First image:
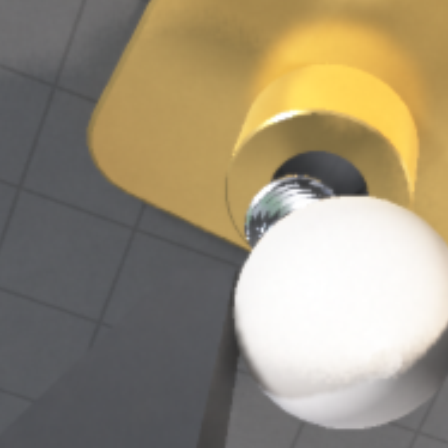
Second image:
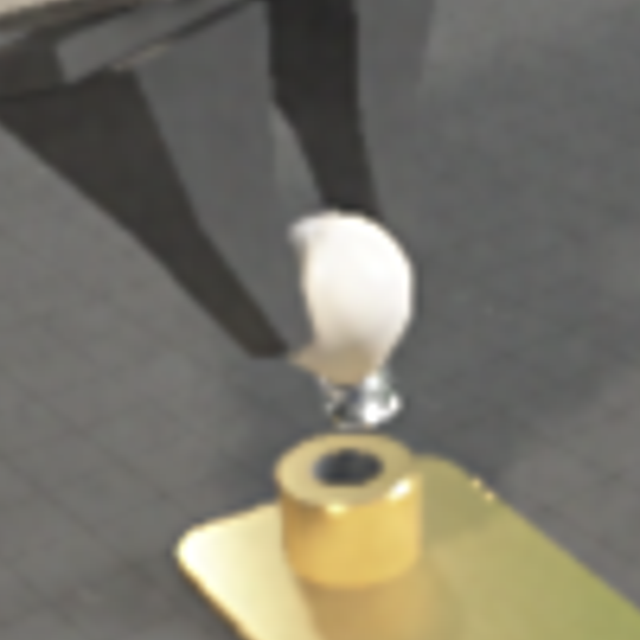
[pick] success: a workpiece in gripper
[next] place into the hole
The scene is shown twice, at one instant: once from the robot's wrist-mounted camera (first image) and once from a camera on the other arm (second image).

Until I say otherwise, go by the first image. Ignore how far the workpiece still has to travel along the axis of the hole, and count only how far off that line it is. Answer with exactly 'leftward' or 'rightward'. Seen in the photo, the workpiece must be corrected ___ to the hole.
rightward

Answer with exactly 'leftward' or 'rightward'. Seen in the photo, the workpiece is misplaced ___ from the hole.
leftward

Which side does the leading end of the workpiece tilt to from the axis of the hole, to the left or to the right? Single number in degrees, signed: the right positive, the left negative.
-19

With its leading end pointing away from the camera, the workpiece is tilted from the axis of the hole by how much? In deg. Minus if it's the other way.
9

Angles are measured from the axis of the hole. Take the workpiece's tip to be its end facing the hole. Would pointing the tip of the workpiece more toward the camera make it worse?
No

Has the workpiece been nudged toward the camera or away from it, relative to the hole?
Toward it
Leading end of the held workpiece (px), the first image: (292, 219)
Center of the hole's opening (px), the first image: (318, 196)
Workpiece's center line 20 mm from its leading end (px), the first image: (335, 286)
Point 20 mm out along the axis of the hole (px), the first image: (300, 271)
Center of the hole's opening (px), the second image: (346, 468)
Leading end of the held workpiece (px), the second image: (362, 404)
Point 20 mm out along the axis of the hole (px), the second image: (339, 364)
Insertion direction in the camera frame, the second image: [0.05, 0.86, 0.51]
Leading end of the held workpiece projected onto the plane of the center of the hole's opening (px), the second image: (366, 467)
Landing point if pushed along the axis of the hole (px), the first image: (304, 176)
